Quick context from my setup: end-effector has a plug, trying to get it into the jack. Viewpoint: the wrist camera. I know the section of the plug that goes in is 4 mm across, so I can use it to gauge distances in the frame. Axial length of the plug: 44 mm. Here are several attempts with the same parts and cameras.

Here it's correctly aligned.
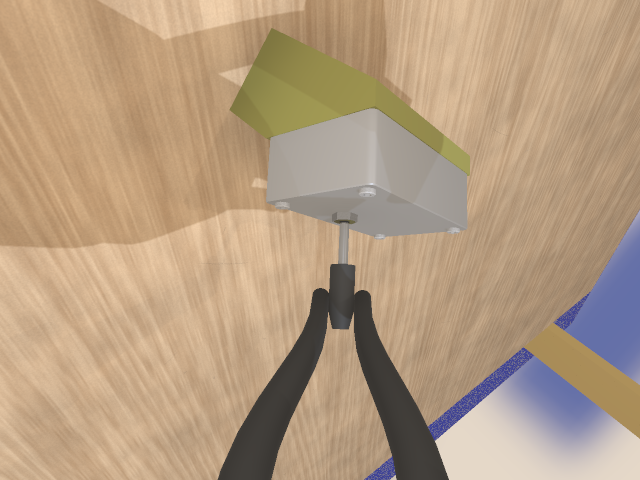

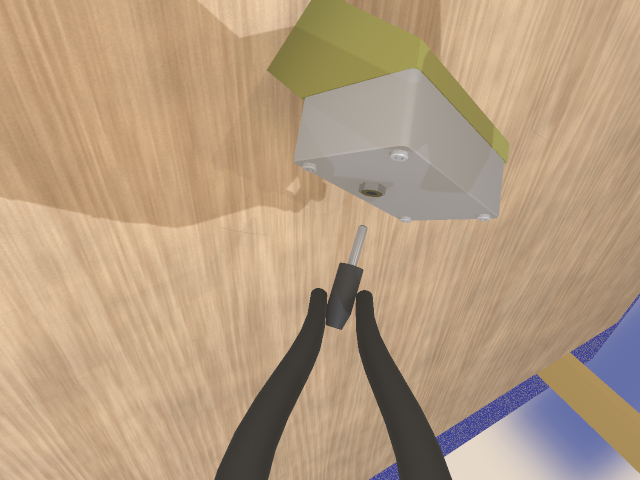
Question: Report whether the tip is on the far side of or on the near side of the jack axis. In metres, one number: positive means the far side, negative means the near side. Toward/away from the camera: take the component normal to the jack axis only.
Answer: 0.0087

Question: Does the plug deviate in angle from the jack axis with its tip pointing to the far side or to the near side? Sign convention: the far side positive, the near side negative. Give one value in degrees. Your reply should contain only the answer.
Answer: 1

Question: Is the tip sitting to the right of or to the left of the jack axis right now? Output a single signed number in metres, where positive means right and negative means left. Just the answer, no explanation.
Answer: -0.0013
